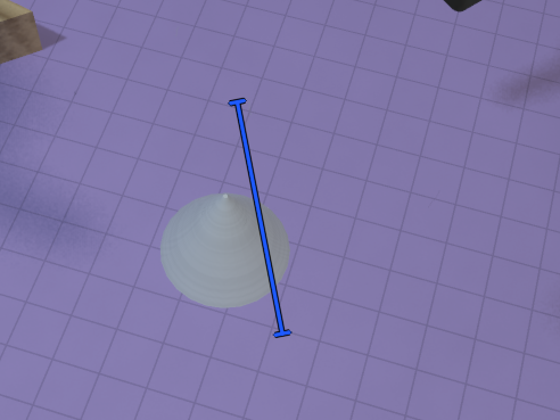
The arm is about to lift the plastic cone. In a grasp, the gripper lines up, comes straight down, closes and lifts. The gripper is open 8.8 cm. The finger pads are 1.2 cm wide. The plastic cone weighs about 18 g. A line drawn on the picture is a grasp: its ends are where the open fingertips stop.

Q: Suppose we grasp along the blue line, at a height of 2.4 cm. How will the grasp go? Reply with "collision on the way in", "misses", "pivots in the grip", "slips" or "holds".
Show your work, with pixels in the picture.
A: Open fingertips: (237, 101) and (282, 333)
Way in: clear.
The fingers overlap it by 0.5 cm from their tips.
They meet a corner or a slope.
That's too steep for friction to hold.
Answer: slips
